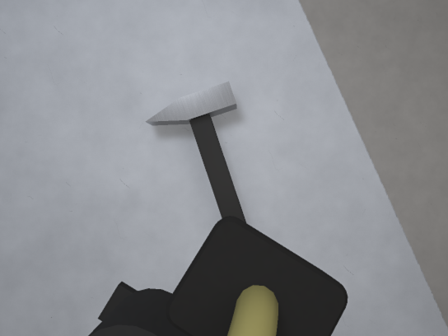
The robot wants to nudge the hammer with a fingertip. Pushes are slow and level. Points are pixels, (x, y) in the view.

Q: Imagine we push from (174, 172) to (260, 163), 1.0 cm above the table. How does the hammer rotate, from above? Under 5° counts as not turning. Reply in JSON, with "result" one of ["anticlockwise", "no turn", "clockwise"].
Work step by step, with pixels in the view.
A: In the view, it goes mostly right.
The center of mass is at (202, 115).
The push's line passes below the center of mass.
Pushing right, below the center of mass, turns it counterclockwise.
Answer: {"result": "anticlockwise"}
